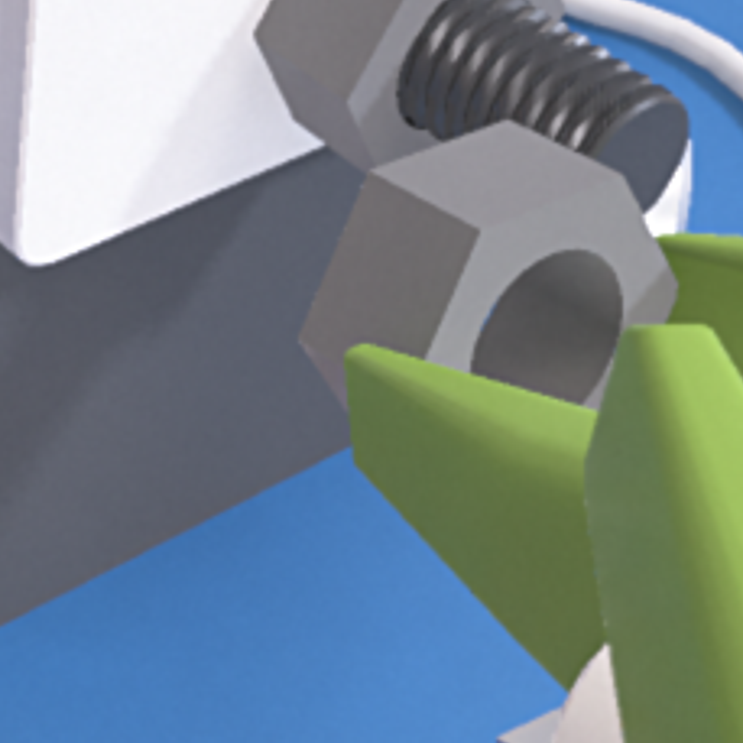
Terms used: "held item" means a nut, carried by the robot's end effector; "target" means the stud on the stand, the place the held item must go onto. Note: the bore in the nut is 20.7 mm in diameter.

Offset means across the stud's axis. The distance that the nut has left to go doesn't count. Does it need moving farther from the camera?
Yes.
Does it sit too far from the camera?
No.
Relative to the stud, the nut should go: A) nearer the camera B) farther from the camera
B
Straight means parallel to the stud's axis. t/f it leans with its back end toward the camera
true
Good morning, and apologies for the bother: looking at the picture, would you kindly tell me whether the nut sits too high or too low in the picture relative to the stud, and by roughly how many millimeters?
Too low, by 22.1 mm
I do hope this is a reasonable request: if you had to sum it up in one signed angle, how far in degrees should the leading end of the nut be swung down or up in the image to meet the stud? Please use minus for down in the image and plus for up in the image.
+6°
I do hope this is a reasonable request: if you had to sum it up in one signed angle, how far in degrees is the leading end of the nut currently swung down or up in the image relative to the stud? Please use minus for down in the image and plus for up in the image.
-6°
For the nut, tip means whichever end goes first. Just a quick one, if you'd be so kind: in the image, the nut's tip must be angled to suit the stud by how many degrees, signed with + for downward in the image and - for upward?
-6°
